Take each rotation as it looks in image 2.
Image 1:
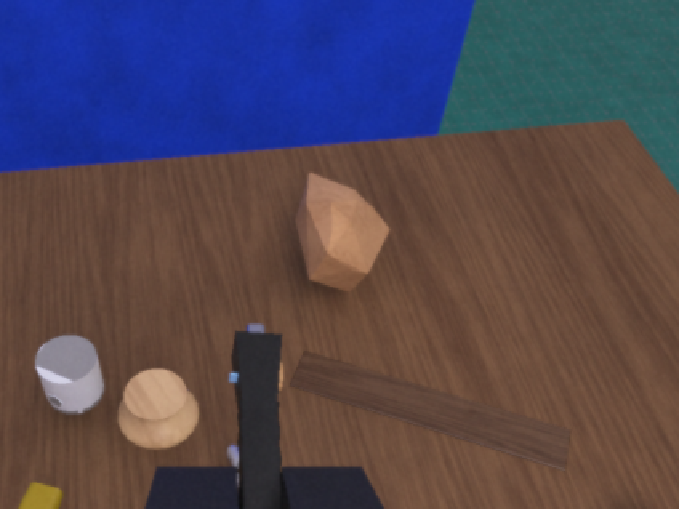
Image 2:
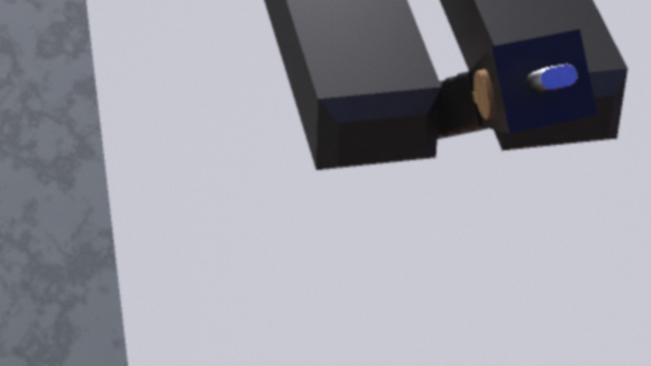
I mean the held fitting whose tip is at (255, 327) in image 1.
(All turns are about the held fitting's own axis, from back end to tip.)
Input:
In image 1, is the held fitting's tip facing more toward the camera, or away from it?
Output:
away
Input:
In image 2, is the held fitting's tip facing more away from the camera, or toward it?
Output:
toward
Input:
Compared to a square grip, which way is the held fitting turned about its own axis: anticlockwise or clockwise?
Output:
anticlockwise
